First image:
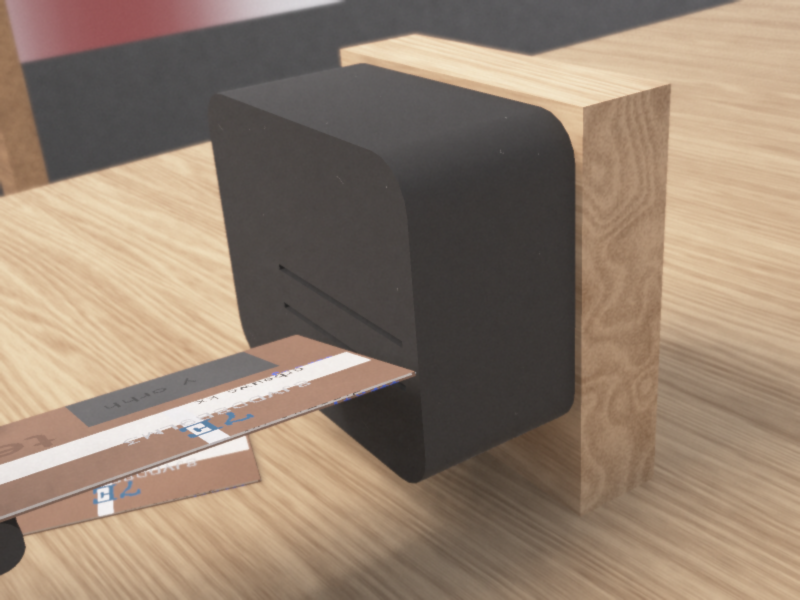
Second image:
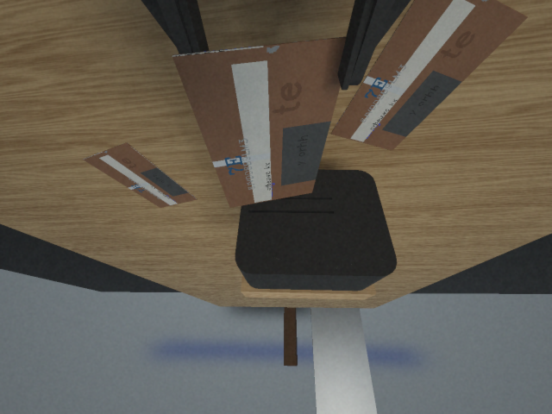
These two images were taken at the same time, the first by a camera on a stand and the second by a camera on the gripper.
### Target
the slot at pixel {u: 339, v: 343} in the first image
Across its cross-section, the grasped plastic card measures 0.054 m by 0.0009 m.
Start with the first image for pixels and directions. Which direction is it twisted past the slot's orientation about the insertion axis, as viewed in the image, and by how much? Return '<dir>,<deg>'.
counterclockwise,13.5
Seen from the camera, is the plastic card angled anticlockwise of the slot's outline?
Yes
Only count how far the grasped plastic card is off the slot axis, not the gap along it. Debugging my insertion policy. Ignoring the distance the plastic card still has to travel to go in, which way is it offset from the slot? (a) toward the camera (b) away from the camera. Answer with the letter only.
a
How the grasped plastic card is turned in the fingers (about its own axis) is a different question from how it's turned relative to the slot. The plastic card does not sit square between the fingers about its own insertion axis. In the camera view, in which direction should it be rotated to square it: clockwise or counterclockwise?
Clockwise
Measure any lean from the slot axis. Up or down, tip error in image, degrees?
Down 2.1°
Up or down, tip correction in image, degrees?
Up 2.1°
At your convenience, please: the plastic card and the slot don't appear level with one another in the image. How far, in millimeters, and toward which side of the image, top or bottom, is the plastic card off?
Toward the bottom, 2.9 mm
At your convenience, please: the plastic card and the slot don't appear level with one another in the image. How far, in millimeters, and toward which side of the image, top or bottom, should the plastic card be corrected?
Toward the top, 2.9 mm
